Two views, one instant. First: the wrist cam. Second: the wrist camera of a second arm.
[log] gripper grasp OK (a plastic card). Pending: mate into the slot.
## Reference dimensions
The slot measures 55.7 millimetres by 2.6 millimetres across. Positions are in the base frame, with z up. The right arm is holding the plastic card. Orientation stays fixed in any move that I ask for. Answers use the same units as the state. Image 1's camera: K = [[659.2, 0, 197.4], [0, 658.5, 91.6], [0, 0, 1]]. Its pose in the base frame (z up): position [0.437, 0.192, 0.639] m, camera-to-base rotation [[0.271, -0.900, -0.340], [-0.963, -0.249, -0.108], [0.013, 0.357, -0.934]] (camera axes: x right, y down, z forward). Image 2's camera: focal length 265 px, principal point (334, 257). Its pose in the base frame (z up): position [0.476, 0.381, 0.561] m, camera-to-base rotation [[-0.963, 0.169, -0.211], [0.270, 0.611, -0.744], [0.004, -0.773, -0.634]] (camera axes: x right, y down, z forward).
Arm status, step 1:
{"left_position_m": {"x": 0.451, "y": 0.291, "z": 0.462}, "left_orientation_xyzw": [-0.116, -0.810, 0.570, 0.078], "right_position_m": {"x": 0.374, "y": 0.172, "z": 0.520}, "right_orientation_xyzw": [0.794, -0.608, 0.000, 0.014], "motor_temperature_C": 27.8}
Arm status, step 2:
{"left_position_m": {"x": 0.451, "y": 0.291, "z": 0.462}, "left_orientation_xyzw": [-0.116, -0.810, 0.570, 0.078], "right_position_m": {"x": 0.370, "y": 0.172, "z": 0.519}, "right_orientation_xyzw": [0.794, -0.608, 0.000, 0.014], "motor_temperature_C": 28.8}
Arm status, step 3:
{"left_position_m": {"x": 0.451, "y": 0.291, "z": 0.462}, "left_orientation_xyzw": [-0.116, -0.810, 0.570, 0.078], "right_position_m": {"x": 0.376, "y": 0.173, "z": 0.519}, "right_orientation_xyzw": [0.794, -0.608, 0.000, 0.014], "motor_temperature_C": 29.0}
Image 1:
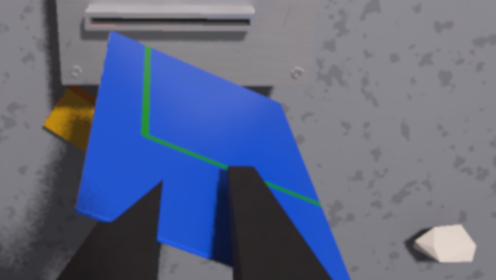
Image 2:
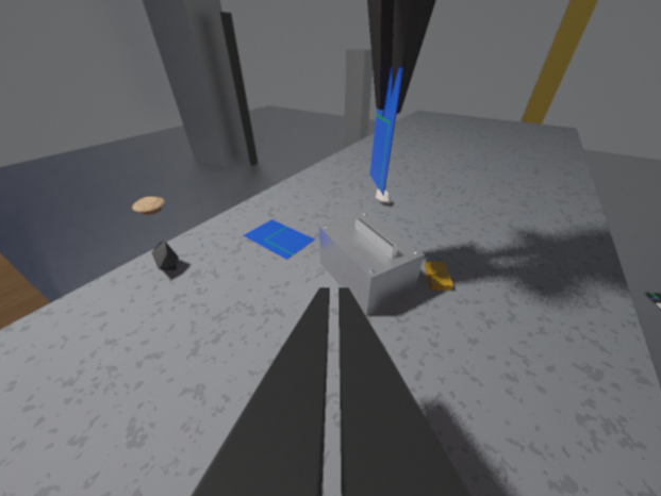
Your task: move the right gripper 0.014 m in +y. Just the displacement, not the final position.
{"x": 0.000, "y": 0.014, "z": 0.000}

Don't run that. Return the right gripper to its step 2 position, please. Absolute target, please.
{"x": 0.370, "y": 0.172, "z": 0.519}
